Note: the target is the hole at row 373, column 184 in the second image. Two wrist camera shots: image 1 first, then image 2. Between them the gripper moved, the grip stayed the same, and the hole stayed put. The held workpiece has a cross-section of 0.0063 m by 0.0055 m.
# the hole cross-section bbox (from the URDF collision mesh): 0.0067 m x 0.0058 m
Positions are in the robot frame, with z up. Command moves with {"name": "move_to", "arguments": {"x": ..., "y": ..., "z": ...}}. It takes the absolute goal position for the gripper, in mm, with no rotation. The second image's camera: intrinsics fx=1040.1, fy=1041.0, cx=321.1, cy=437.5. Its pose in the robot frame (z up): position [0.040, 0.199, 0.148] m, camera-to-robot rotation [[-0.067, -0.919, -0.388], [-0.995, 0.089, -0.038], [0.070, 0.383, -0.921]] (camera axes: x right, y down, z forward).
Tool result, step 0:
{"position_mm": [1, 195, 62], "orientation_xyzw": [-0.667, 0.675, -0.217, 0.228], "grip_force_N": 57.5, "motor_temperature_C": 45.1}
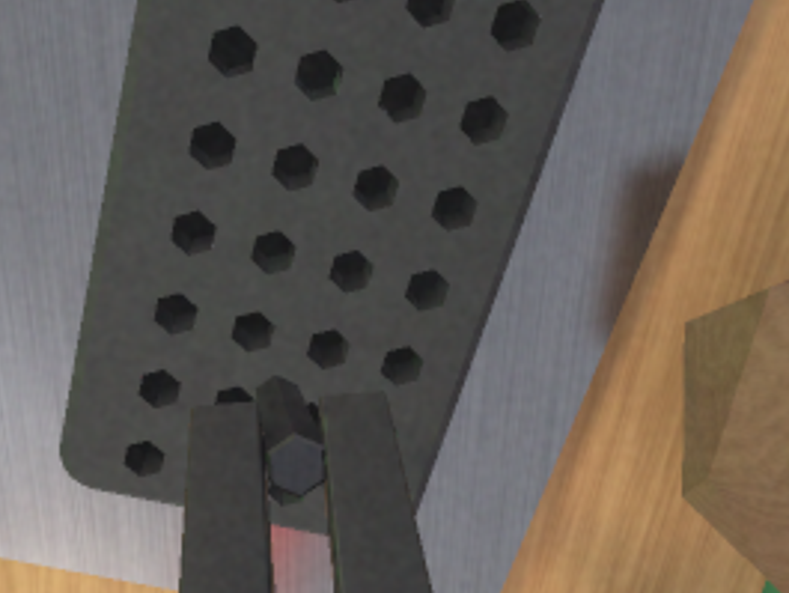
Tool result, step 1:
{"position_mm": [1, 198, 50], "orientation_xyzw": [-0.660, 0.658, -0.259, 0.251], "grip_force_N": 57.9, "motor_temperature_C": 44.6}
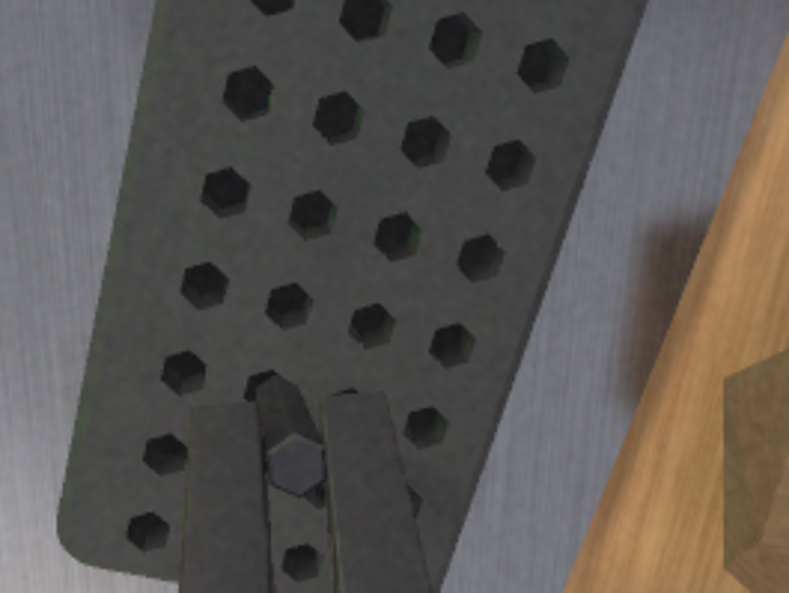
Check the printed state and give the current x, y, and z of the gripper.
[1, 198, 50]

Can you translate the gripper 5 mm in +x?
{"name": "move_to", "arguments": {"x": 6, "y": 198, "z": 50}}

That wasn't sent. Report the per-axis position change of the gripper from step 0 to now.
[0, 3, -12]
